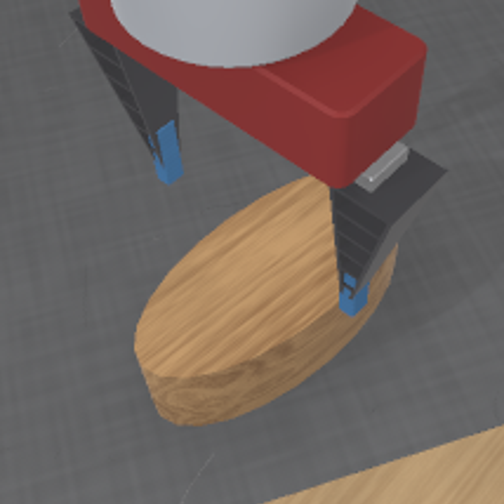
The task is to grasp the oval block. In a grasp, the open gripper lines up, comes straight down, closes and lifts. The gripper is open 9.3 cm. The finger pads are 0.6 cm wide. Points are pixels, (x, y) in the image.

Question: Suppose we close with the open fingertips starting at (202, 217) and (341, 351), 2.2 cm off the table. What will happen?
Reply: It's held firmly, and lifts cleanly.
